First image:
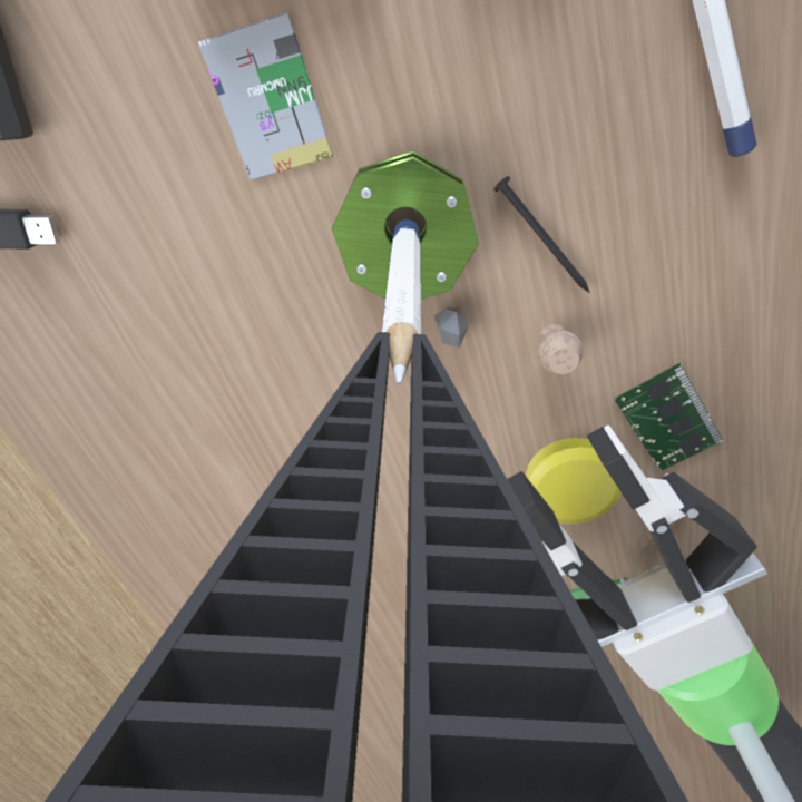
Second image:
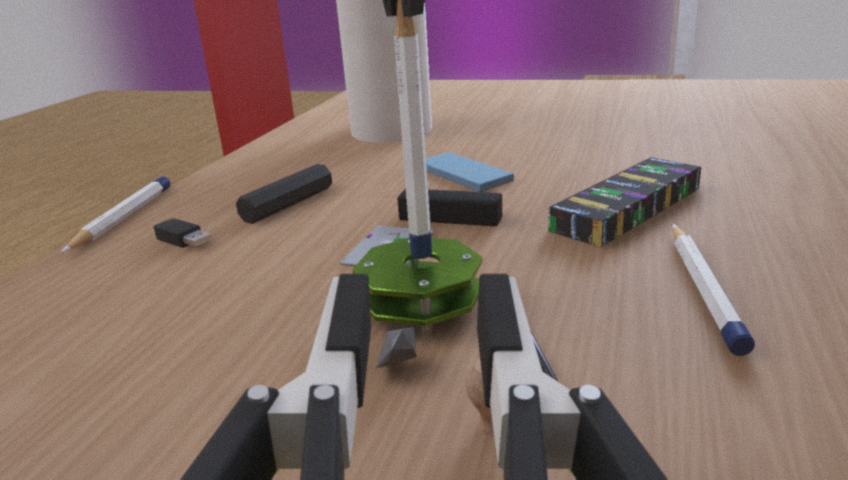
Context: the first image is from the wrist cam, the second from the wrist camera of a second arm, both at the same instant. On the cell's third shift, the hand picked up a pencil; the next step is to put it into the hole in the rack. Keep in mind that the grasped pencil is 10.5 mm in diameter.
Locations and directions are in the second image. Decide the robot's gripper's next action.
It's lined up and straight, so guide it straight in.
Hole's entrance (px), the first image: [405, 228]
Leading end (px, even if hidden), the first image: [406, 232]
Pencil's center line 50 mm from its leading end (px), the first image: [404, 272]
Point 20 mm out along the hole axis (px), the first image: [404, 242]
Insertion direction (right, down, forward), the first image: [0.02, -0.52, 0.85]
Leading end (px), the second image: [421, 255]
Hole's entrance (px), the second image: [421, 259]
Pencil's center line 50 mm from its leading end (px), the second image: [414, 155]
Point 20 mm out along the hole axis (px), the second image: [418, 221]
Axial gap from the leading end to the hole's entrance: 3 mm
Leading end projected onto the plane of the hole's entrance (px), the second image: [422, 260]
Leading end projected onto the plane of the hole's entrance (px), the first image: [407, 230]
